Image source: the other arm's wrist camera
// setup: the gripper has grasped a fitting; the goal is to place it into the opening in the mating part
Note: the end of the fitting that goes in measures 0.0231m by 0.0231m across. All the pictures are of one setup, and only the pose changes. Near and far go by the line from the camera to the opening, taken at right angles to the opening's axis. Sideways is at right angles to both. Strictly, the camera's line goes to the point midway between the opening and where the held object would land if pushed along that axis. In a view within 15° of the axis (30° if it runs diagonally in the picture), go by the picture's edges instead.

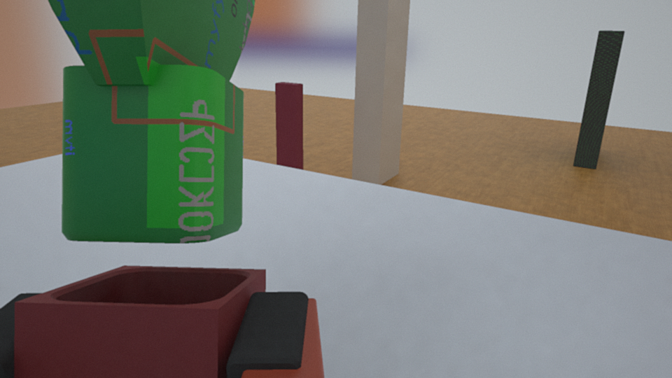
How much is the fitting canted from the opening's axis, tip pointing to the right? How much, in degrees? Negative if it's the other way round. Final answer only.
0
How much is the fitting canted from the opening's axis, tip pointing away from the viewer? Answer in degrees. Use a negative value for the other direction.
0
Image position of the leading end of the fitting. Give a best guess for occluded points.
(161, 234)
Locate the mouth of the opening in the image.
(161, 282)
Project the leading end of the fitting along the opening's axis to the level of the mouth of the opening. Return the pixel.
(160, 283)

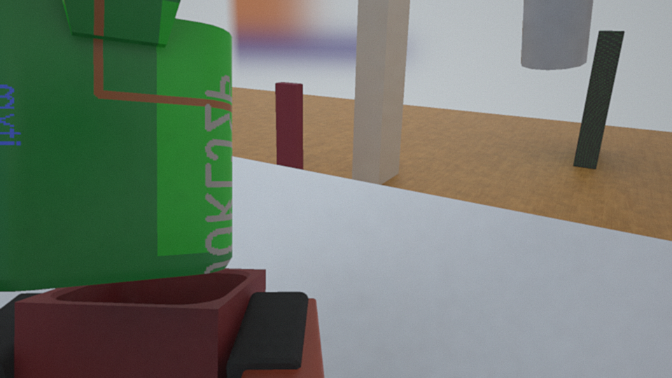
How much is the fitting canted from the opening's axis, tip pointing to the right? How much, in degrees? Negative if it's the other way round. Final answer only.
+1
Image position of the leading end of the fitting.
(113, 264)
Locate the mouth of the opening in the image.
(161, 282)
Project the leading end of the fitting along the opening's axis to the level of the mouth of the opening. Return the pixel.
(112, 330)

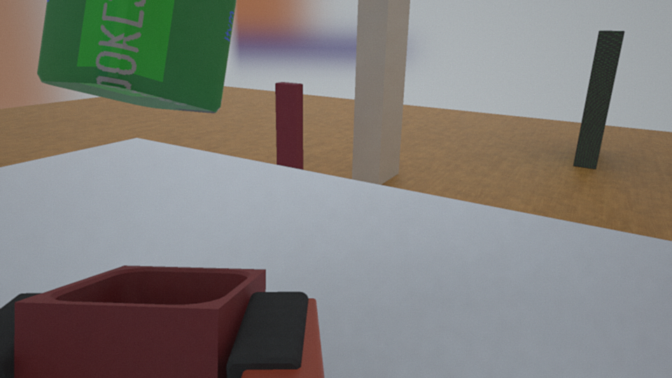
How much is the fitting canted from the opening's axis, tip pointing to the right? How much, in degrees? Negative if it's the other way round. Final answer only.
-7
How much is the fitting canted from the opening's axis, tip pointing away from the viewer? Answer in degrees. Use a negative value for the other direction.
+4
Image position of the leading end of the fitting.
(132, 98)
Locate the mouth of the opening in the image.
(161, 282)
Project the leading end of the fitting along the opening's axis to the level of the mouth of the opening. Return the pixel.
(130, 281)

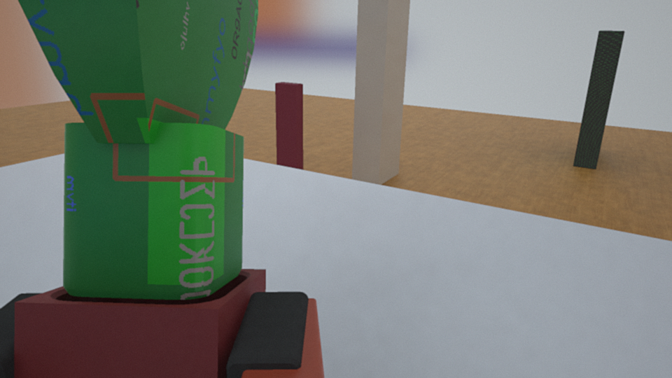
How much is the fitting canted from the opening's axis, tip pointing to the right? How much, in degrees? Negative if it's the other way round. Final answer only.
0
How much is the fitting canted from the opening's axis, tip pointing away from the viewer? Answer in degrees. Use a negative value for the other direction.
0
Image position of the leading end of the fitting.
(161, 282)
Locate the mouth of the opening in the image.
(161, 282)
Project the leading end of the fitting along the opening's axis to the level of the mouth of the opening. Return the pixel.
(161, 282)

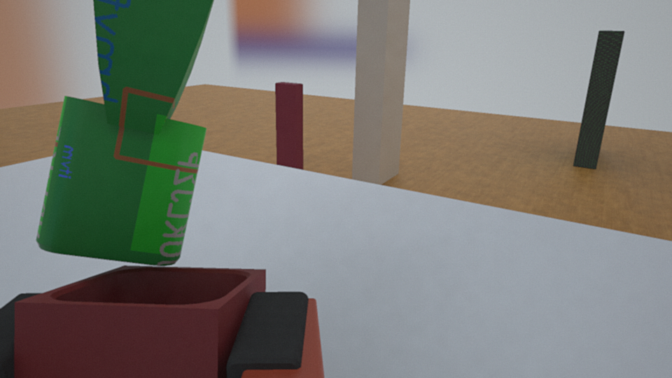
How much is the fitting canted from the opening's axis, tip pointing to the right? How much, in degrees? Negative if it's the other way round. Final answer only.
-10
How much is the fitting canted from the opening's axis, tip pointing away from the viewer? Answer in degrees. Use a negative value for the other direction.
+5
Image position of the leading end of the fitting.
(115, 245)
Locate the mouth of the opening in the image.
(161, 282)
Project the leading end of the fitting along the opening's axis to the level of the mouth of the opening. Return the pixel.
(115, 270)
